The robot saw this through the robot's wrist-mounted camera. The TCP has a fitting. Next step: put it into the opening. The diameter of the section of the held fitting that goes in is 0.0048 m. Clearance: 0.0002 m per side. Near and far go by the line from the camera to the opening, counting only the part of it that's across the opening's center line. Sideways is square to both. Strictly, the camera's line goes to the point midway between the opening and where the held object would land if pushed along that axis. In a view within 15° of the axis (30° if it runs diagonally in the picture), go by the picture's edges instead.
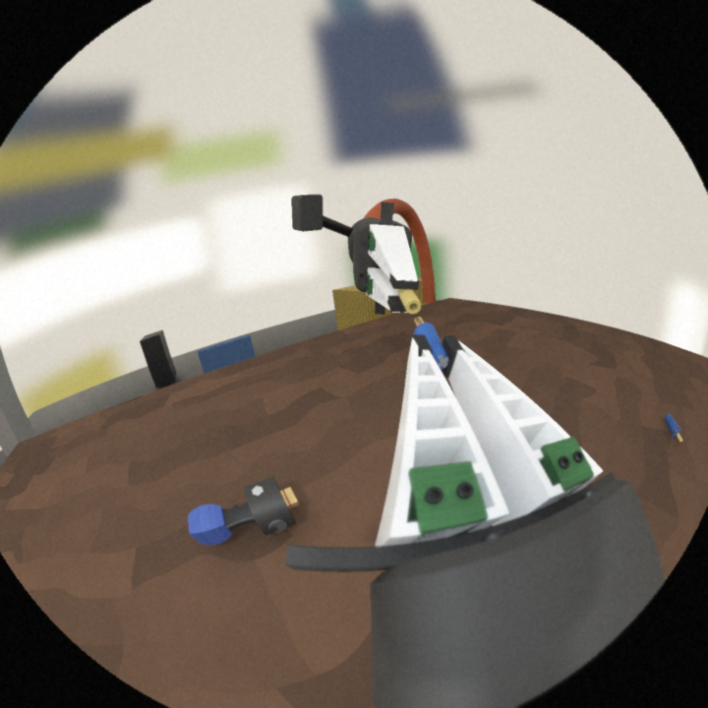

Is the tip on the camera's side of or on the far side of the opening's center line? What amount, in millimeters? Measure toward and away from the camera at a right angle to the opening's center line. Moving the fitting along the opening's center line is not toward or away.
far side, 8.5 mm
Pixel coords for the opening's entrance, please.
[413, 306]
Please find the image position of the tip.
[418, 319]
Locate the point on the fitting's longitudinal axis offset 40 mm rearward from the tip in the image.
[437, 358]
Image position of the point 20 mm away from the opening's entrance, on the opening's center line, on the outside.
[422, 322]
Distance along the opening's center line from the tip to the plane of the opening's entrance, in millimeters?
2.0 mm
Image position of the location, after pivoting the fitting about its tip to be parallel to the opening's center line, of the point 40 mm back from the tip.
[438, 358]
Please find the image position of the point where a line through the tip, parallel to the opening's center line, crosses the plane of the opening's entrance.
[417, 318]
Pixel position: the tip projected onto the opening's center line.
[414, 308]
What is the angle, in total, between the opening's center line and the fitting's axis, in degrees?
0°
